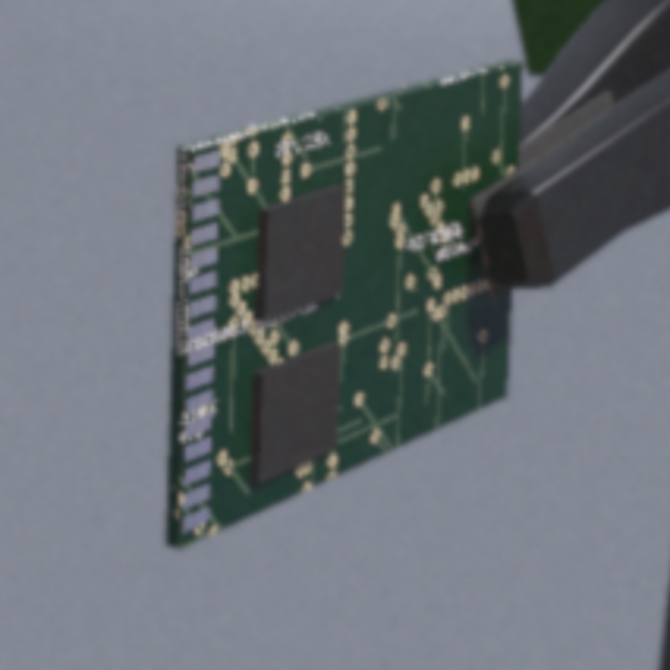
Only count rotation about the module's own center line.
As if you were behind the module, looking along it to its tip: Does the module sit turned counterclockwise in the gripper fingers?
yes
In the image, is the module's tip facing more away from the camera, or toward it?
toward
